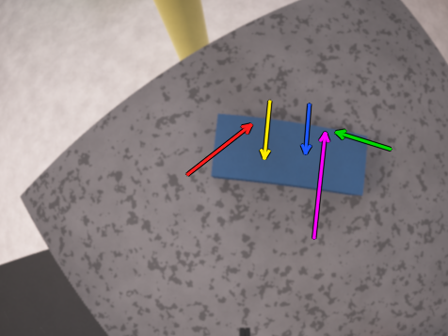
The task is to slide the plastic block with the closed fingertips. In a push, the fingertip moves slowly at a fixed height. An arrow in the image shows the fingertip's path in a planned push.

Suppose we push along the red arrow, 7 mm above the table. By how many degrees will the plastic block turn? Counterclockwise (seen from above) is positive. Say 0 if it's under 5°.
-19
